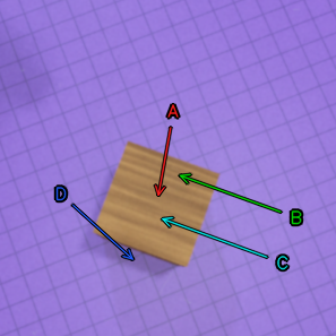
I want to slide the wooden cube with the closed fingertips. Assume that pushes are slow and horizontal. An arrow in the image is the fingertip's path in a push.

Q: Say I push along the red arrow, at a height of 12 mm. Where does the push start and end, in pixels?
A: From (170, 127) to (158, 195)

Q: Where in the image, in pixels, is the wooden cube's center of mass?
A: (155, 209)

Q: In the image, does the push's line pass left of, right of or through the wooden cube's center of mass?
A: Through it

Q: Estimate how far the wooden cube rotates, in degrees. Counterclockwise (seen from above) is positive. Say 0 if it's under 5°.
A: 0
